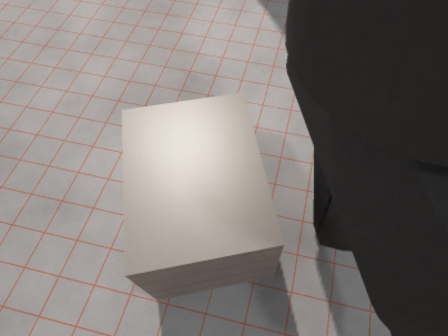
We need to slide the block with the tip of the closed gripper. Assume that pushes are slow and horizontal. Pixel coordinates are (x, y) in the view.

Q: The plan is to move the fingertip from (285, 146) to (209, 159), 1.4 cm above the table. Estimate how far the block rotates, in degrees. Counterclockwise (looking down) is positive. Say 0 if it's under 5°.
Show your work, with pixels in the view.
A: In the view, it goes mostly left.
The center of mass is at (200, 196). Projected to the push's height, it's at (203, 207).
The push's line passes above the center of mass.
Pushing left, above the center of mass, turns it counterclockwise.
Answer: 17
